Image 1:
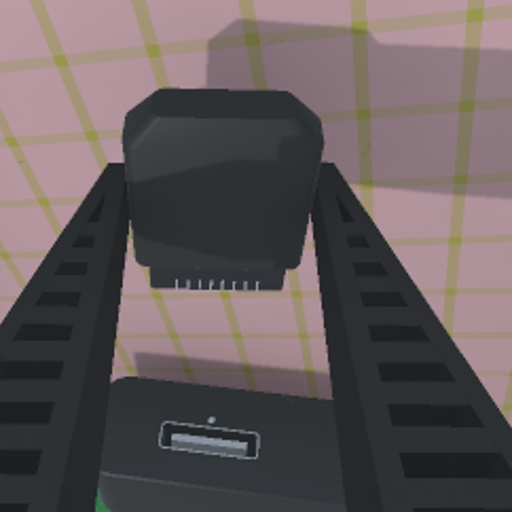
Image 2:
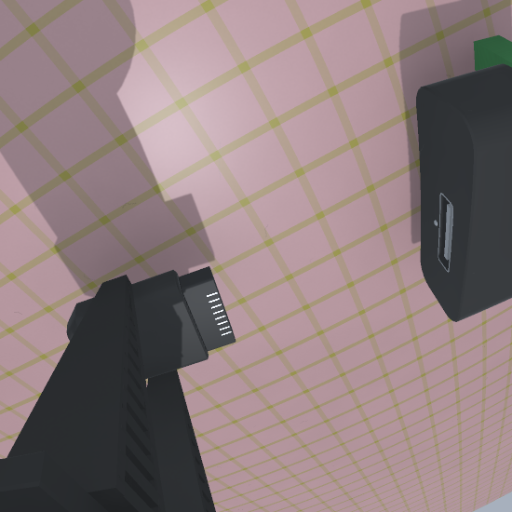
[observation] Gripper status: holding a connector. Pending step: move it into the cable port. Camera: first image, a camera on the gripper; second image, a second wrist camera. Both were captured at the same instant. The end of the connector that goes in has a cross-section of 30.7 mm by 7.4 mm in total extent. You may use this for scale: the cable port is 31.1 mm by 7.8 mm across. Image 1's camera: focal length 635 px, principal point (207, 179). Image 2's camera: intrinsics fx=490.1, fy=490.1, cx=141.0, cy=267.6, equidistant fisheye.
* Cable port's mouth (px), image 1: (209, 440)
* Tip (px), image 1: (216, 277)
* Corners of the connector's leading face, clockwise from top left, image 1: (152, 263), (280, 266), (282, 292), (150, 289)
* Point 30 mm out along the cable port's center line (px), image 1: (208, 394)
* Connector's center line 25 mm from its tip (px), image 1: (219, 206)
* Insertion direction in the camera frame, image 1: [0.00, 0.73, 0.69]
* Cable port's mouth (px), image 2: (445, 234)
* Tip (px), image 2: (223, 305)
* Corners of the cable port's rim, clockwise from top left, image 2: (441, 193), (452, 206), (448, 272), (438, 258)
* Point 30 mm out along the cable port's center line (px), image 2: (371, 261)
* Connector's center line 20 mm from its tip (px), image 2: (168, 324)
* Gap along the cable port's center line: 83 mm
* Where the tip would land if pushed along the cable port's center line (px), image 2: (443, 227)
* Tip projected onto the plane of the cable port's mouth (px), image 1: (215, 435)

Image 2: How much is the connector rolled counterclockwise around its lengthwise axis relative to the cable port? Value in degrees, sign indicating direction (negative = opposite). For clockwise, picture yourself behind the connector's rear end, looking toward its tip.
6.5

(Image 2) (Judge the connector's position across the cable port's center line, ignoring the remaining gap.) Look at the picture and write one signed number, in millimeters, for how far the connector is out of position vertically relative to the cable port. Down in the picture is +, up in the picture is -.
-2 mm

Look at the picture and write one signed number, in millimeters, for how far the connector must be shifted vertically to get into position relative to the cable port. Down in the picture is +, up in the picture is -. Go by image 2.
+2 mm

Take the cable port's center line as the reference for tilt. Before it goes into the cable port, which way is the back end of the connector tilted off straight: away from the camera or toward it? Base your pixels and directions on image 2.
The back end is tilted 2.5° toward the camera.

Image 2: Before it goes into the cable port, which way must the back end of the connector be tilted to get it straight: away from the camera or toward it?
The back end must be tilted 2.5° away from the camera.

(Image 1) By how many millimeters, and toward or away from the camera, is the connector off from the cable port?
2 mm away from the camera.

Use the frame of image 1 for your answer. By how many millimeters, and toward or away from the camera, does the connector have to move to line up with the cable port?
2 mm toward the camera.
